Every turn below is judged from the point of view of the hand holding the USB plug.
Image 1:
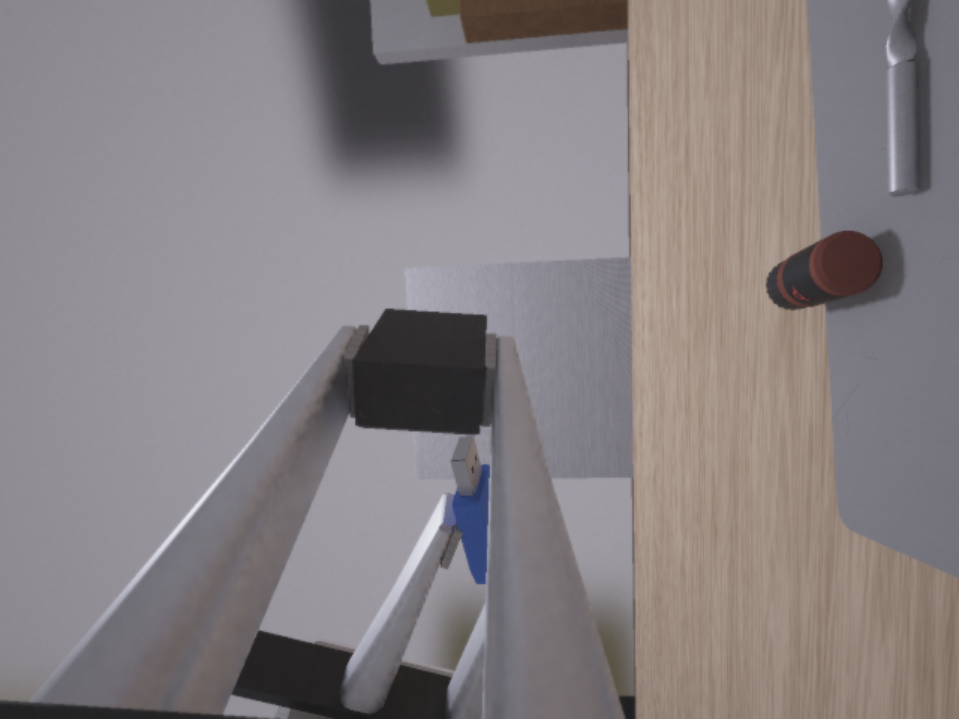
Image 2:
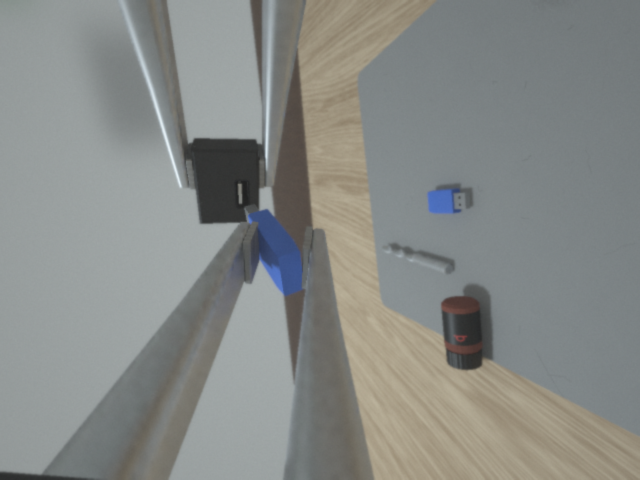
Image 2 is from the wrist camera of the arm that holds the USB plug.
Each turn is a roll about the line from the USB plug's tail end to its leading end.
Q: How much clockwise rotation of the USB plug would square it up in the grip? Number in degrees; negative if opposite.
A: 8.3
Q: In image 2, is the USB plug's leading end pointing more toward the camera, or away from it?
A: Away
